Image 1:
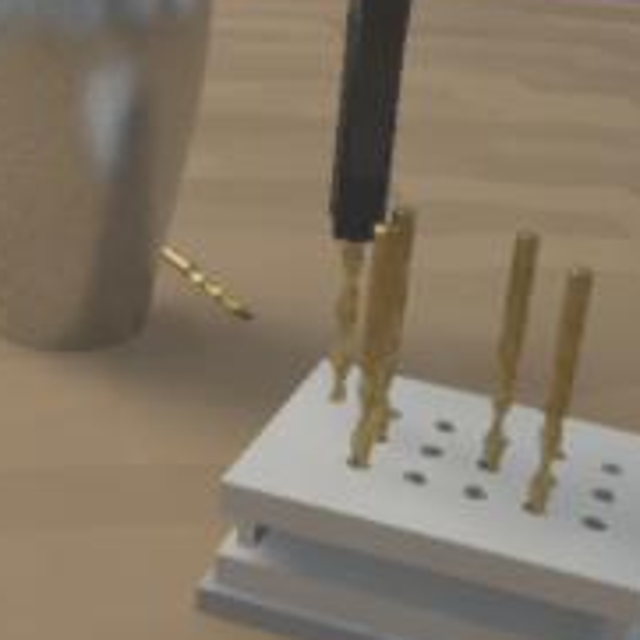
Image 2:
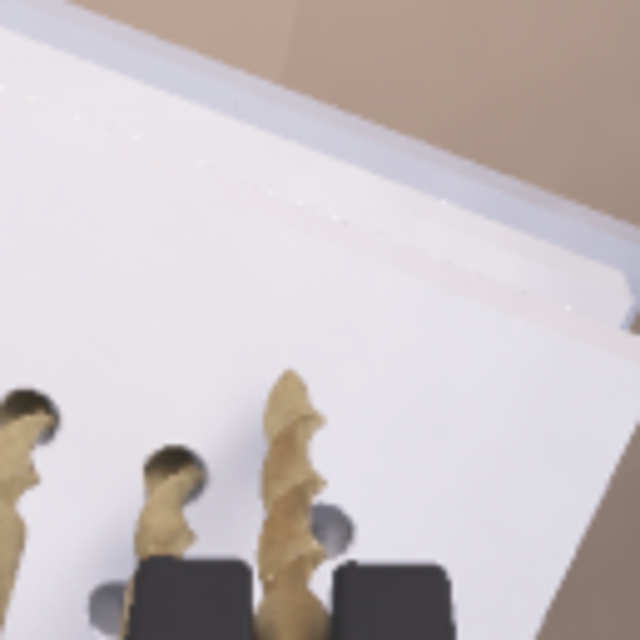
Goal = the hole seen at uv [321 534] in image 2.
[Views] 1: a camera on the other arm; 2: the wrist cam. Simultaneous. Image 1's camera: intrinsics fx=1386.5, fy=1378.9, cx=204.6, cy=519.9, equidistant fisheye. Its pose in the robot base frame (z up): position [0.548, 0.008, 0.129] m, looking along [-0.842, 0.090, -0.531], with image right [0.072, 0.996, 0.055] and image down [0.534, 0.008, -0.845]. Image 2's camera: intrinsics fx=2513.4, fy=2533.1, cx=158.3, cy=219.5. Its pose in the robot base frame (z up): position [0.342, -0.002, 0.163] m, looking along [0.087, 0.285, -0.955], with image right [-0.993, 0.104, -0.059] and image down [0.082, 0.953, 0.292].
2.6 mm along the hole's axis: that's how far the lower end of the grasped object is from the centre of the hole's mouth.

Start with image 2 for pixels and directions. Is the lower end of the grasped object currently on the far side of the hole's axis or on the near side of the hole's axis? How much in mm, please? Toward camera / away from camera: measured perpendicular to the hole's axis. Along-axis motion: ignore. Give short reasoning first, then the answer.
Image 2: leading end at [295, 396], hole at [321, 534]
Image 1: leading end at [337, 400], hole at [392, 413]
Let g be the gap along the axis, d the offset away from image 2's camera, and s the offset to the right in image 2
s ≈ -1.6 mm
In image 2 it looks -7.9 mm out along the axis: 0.41 g + 0.91 d + 0.01 s = -7.9
In image 1 it looks 0.9 mm out along the axis: 0.89 g + 0.07 d + 0.45 s = 0.9
Solving: g = 2.6 mm, d = -9.8 mm
Answer: near side, 9.8 mm
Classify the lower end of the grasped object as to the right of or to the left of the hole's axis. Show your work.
Leading end at [295, 396], hole at [321, 534]
Gap along the axis ≈ 2.6 mm
Pushed straight in, it lands at [296, 381]
Its miss has a component of 26.1 px left
Scale that way ≈ 16.8 px/mm
Offset = 26.1 / 16.8 = 1.6 mm
Answer: left
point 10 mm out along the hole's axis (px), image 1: [399, 359]
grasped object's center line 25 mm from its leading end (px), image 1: [352, 260]
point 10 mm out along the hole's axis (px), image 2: [321, 608]
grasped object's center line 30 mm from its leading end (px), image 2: [291, 629]
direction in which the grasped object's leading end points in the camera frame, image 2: [0.06, -0.29, 0.95]
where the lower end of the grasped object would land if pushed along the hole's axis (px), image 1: [335, 414]
